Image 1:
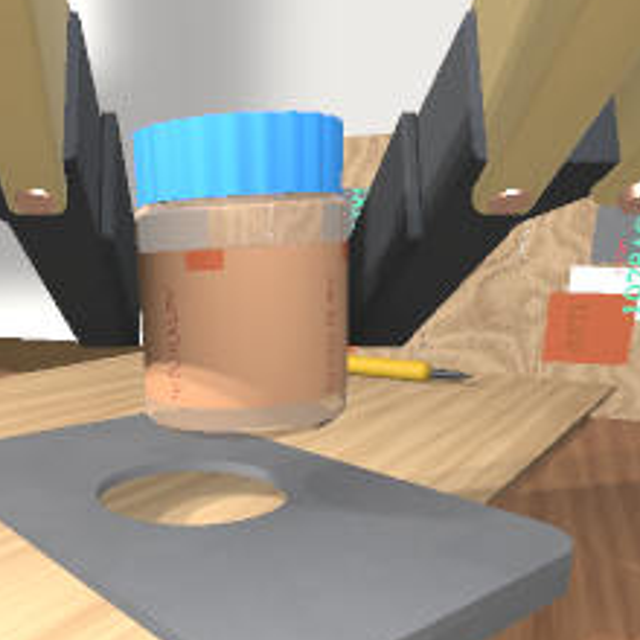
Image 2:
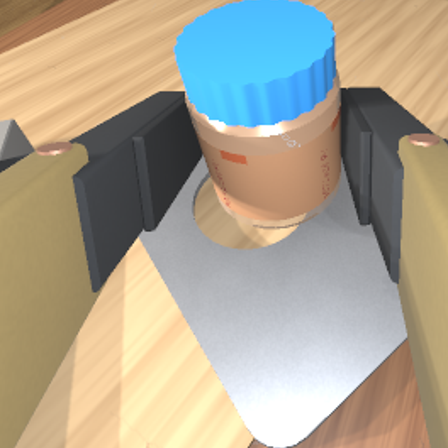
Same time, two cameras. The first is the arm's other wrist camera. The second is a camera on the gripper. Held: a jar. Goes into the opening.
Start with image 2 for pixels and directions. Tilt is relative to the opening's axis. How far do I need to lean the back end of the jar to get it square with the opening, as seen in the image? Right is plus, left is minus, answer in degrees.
2°
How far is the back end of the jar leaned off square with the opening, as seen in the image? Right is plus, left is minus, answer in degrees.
-2°
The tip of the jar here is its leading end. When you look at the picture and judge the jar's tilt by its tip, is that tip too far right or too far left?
The tip is too far right.
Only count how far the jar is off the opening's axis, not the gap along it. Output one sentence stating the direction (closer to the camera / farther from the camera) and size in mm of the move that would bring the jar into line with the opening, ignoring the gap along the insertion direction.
Move it 8.3 mm farther from the camera.
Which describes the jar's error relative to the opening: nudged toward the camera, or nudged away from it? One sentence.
It's nudged toward the camera.
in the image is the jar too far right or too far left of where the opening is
too far right
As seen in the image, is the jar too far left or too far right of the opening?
Too far right
